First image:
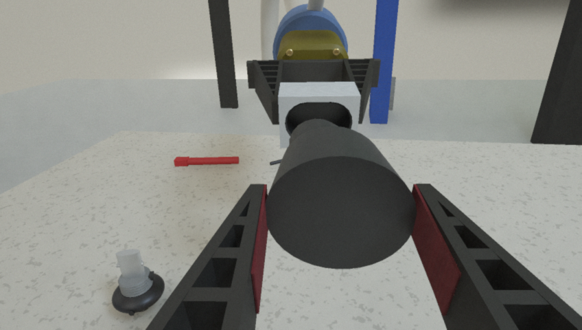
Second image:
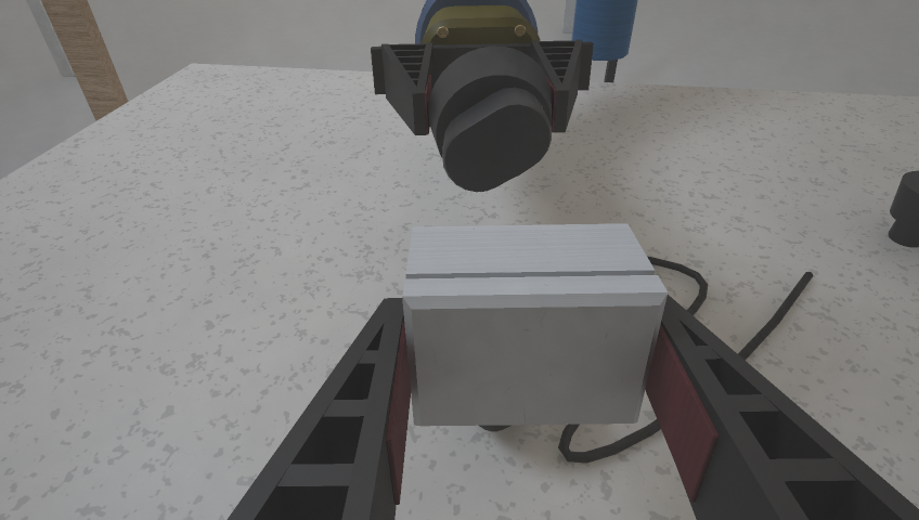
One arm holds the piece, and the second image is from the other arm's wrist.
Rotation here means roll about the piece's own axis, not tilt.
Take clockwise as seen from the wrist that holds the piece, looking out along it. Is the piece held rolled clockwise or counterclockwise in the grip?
clockwise
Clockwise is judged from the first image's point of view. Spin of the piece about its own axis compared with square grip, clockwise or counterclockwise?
clockwise
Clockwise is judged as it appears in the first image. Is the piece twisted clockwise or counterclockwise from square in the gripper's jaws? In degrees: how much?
clockwise, 31 degrees
